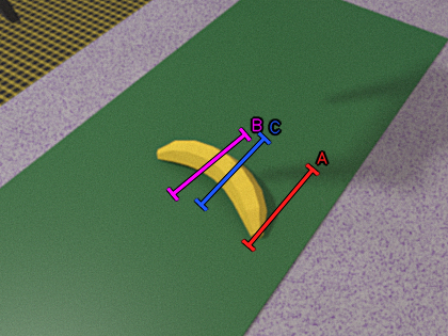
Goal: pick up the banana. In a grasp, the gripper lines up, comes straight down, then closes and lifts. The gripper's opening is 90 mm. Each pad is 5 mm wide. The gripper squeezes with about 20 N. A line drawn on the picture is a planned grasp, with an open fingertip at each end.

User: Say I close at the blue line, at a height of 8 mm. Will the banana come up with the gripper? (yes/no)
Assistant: yes
